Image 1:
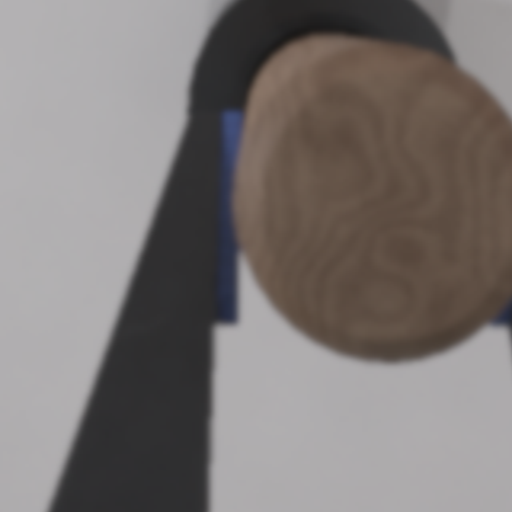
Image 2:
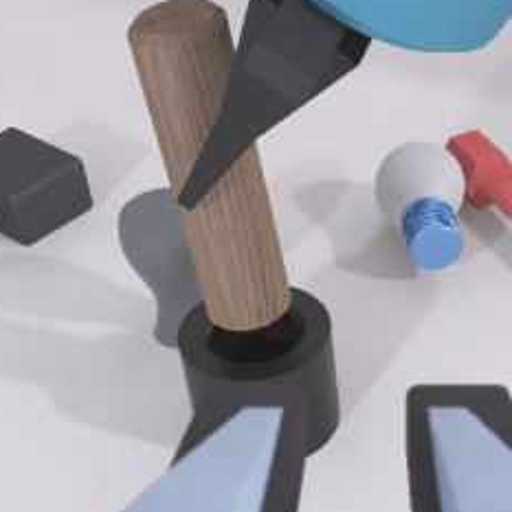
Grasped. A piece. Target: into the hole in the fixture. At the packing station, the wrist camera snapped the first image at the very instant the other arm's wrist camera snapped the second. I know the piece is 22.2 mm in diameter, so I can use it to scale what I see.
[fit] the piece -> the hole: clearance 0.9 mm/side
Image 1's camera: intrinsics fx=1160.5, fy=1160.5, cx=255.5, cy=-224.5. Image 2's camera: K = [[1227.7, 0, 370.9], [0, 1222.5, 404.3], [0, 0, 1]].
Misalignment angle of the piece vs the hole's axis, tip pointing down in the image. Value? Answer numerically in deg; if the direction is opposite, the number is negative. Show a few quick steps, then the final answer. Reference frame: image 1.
Tip at (327,117)
50 mm back along its center line: (355,156)
If it were straight, that would be at (359,201)
The difference has a component of 44.3 px up in the image
At about 10.66 px/mm, that's 44.3 / 10.66 = 4.2 mm
Its tail end leans asin(4.2 / 50) = 5° that way, so its tip points down in the image
=> 5
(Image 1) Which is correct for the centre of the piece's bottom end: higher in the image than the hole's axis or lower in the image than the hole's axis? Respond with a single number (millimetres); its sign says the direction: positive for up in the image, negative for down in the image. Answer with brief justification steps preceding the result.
Tip at (327,117), hole at (326,108)
Gap along the axis ≈ 7.1 mm
Pushed straight in, it lands at (324,109)
Its miss has a component of 0.7 px down in the image
Scale that way ≈ 7.06 px/mm
Offset = 0.7 / 7.06 = 0.1 mm
=> -0.1
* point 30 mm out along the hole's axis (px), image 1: (341,147)
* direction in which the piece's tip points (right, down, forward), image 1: [0.01, 0.21, 0.98]
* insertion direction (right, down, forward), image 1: [0.00, 0.13, 0.99]
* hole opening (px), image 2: (254,329)
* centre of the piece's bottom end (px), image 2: (251,309)
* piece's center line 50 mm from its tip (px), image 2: (207,141)
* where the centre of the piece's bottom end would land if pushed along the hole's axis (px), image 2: (254,330)
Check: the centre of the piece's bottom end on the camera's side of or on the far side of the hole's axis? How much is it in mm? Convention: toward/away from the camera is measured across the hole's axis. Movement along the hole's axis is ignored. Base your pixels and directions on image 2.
camera's side, 0.3 mm
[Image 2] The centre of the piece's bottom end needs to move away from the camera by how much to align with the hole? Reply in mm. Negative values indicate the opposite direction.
0.3
